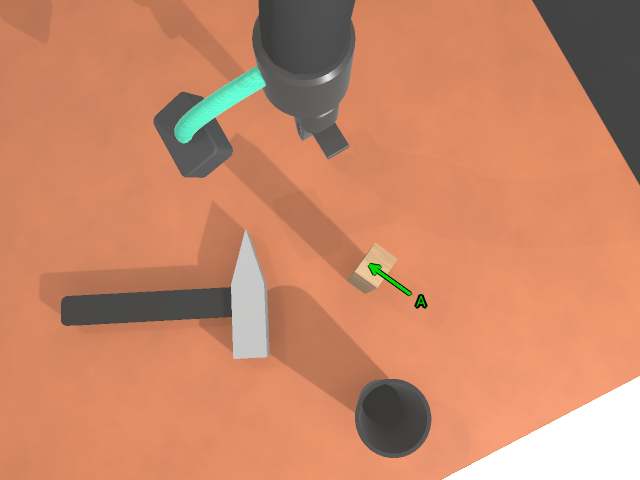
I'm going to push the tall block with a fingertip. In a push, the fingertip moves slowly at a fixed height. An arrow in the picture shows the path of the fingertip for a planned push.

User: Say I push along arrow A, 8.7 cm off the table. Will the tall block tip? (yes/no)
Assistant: yes
